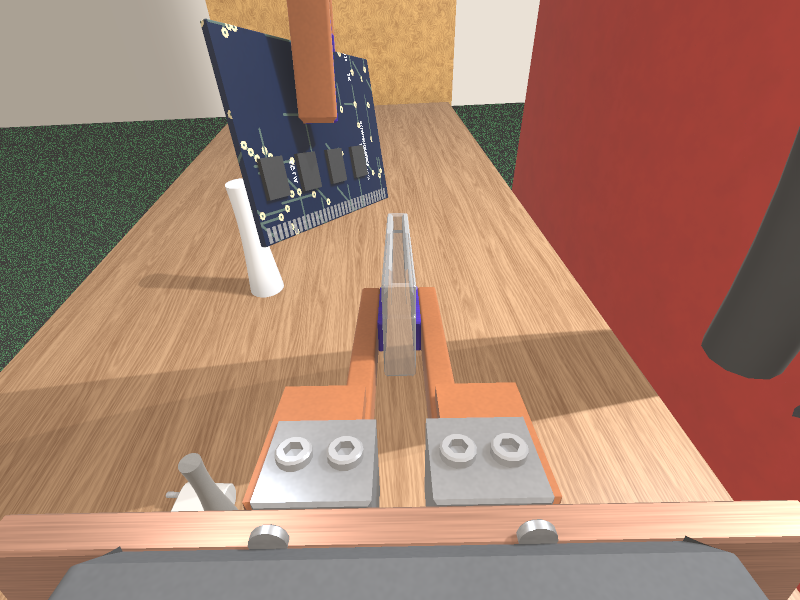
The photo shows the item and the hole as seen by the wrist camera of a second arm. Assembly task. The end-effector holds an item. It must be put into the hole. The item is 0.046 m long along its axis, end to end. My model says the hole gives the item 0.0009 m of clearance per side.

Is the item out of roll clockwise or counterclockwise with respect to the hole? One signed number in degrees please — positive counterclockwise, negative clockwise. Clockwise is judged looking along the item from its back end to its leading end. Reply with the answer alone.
-23
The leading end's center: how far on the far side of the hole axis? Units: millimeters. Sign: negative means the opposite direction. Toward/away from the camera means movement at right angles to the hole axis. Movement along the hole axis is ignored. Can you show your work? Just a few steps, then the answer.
Leading end at (339, 216), hole at (397, 239)
Gap along the axis ≈ 6.1 mm
Pushed straight in, it lands at (341, 236)
Its miss has a component of 4.6 px farther from the camera
Scale that way ≈ 0.86 px/mm
Offset = 4.6 / 0.86 = 5.3 mm
Answer: 5.3
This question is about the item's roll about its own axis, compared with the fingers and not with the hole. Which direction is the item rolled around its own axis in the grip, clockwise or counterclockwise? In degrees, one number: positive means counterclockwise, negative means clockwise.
-29
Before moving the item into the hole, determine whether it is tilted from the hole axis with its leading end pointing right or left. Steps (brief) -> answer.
Leading end at (339, 216)
20 mm back along its center line: (325, 147)
If it were straight, that would be at (334, 146)
The difference has a component of 9.1 px left
At about 3.54 px/mm, that's 9.1 / 3.54 = 2.6 mm
Its back end leans asin(2.6 / 20) = 7° that way, so its leading end points right
Answer: right
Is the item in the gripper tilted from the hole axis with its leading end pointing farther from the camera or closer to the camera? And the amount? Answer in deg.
4 degrees closer
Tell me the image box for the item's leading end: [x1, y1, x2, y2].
[265, 198, 386, 246]
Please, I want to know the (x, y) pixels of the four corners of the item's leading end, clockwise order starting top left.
(265, 246), (383, 198), (386, 198), (270, 245)
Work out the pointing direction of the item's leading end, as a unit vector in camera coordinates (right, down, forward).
[0.15, 0.93, 0.35]
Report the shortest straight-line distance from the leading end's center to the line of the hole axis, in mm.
18.1
